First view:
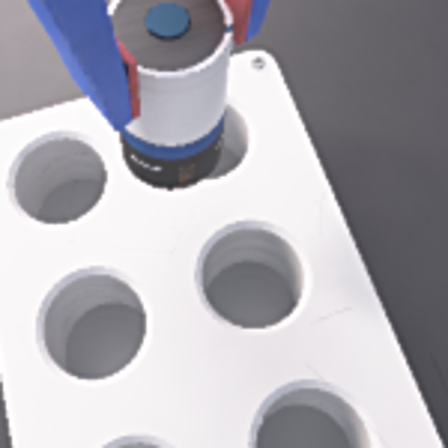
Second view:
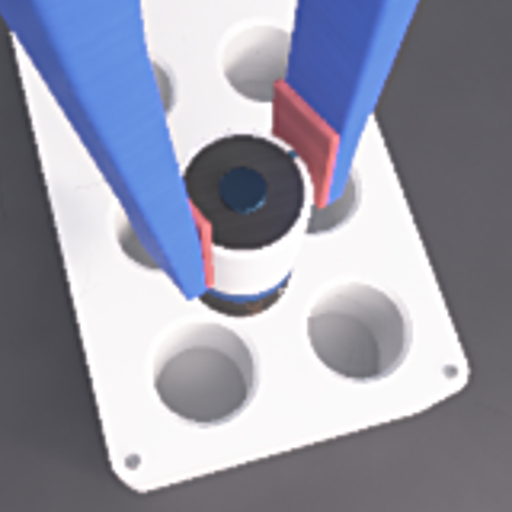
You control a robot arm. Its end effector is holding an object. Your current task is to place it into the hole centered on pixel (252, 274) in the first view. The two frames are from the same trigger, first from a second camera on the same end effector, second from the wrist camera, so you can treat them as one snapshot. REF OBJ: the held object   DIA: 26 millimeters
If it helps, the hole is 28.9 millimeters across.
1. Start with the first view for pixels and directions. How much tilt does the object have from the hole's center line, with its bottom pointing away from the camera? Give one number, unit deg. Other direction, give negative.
-3

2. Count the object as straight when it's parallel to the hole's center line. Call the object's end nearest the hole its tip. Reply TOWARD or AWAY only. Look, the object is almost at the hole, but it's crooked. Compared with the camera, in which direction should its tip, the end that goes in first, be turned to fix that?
AWAY

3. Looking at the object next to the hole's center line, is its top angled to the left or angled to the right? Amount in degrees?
3° right

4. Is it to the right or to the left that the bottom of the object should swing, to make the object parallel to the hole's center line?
right

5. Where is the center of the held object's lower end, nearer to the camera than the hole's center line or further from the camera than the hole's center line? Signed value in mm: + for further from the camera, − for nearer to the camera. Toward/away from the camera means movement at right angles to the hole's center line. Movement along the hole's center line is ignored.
25

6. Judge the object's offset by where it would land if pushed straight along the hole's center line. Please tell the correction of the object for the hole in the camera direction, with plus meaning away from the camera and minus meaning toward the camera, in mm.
-25 mm
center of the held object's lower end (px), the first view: (171, 145)
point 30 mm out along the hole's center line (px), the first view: (256, 239)
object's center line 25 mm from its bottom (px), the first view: (169, 92)
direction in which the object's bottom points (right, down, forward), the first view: [0.02, 0.53, 0.85]
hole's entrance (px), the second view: (162, 221)
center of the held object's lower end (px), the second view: (239, 267)
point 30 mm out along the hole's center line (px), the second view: (159, 176)
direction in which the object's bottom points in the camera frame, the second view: [-0.02, 0.27, 0.96]
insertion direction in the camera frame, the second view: [-0.07, 0.31, 0.95]
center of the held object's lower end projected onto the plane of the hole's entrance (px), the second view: (231, 304)
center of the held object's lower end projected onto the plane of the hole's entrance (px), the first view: (178, 193)
